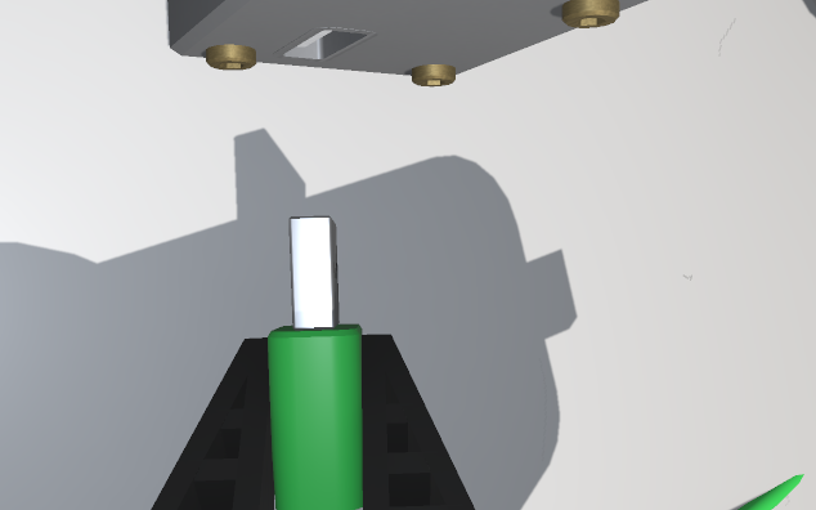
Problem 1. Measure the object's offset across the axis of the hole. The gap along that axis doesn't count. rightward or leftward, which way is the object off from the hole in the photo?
leftward

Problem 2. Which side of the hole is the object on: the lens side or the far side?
the lens side
